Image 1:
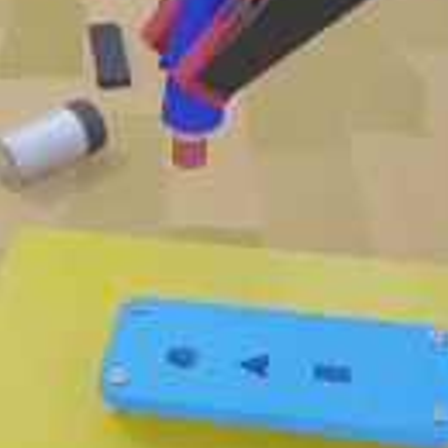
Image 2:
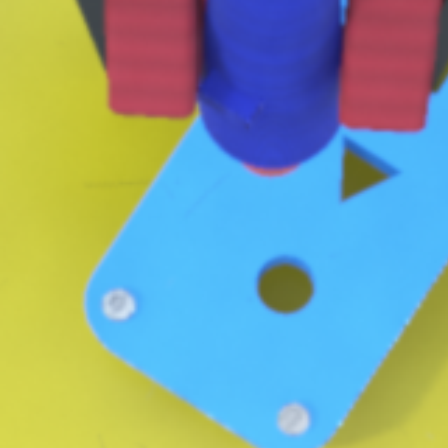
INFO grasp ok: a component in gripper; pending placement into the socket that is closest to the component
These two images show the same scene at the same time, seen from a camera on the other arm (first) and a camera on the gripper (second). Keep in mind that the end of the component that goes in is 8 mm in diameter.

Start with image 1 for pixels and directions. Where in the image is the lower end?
[188, 160]

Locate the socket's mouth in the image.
[183, 357]

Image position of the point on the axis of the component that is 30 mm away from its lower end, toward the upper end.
[197, 39]

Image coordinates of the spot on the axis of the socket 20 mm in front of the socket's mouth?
[184, 298]

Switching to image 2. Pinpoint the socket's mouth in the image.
[285, 284]

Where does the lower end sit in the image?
[271, 139]

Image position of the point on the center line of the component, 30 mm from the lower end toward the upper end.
[274, 6]

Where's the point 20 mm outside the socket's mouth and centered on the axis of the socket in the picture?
[287, 249]

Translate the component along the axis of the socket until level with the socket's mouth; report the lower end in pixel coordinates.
[271, 273]

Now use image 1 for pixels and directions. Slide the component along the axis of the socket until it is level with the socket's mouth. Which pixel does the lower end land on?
[185, 350]

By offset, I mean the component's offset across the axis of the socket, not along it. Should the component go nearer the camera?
Yes

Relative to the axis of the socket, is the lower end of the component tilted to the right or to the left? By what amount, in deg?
Left, 3 deg

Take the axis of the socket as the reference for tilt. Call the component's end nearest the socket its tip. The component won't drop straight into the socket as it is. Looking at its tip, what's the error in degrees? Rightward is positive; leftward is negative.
-3°

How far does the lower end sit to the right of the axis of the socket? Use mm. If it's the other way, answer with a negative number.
1

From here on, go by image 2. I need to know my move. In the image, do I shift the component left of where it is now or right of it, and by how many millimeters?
Right of it, 2 mm

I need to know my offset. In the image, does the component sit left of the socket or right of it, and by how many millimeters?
Left of it, 2 mm
